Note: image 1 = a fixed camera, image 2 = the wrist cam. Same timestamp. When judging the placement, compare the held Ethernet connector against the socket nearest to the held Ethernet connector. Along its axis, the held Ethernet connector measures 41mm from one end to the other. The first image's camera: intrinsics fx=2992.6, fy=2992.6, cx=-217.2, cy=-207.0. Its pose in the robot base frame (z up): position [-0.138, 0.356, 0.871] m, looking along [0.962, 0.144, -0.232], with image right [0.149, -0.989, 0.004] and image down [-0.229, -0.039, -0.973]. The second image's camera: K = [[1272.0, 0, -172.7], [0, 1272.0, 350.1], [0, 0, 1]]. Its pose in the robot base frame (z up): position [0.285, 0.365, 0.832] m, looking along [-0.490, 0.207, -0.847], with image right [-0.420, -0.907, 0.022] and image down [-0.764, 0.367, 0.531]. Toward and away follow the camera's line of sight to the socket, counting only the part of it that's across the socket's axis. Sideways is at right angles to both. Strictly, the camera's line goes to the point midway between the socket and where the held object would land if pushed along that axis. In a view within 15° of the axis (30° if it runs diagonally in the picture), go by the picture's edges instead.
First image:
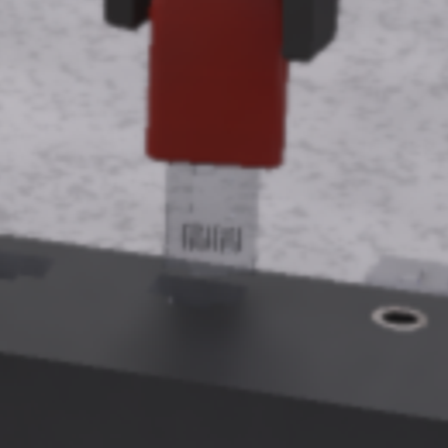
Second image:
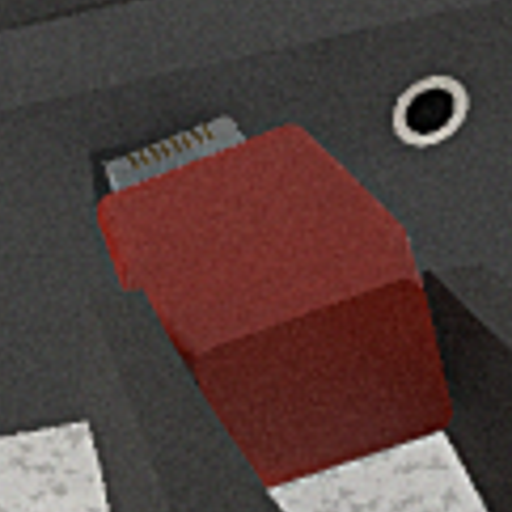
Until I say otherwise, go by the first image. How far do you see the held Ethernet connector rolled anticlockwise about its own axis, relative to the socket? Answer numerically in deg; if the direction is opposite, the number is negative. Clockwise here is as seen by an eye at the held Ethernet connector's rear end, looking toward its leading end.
+11
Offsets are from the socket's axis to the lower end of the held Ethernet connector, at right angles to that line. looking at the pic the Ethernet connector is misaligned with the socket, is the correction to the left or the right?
to the left
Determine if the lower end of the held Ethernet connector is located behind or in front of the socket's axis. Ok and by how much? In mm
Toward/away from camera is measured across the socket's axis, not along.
behind, 1.0 mm
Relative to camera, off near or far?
Far
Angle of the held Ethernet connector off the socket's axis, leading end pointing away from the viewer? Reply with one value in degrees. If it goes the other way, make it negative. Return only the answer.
-4
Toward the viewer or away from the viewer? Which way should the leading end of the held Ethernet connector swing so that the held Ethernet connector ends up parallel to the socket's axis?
away
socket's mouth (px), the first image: (198, 289)
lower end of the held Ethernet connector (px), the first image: (210, 263)
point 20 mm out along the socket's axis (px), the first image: (204, 142)
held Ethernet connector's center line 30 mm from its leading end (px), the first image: (220, 37)
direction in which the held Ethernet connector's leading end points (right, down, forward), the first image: [-0.02, 0.99, 0.17]
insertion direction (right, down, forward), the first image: [0.00, 0.97, 0.23]
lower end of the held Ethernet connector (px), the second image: (174, 170)
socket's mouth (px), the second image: (155, 170)
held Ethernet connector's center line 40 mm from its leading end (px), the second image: (321, 387)
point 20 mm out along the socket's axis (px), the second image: (213, 270)
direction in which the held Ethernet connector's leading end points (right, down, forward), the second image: [0.00, -0.48, 0.88]
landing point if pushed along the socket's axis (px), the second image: (165, 156)
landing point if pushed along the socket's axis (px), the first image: (209, 287)
